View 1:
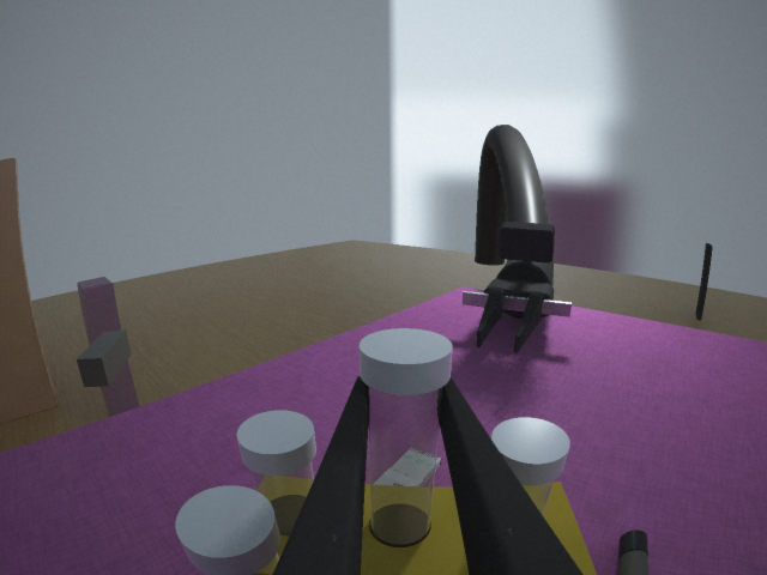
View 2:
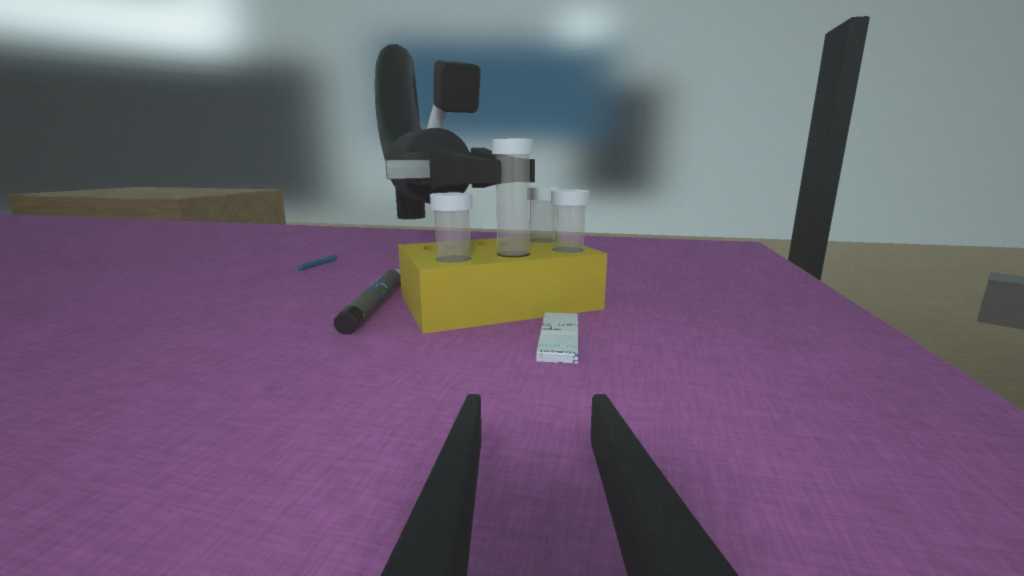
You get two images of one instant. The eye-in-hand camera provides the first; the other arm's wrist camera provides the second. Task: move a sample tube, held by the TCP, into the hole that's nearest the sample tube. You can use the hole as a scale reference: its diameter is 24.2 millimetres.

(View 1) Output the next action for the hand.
It's lined up and straight, so guide it straight in.
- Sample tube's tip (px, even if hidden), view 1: [400, 524]
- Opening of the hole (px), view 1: [399, 524]
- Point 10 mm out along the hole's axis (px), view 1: [400, 507]
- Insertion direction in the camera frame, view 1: [0.01, 0.97, 0.24]
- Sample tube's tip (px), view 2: [513, 253]
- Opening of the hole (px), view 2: [513, 254]
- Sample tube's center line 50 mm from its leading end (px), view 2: [512, 181]
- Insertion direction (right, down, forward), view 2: [0.00, 0.96, 0.27]
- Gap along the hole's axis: 0.2 mm
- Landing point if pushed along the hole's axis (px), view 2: [513, 254]
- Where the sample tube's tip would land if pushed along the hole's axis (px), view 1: [400, 524]
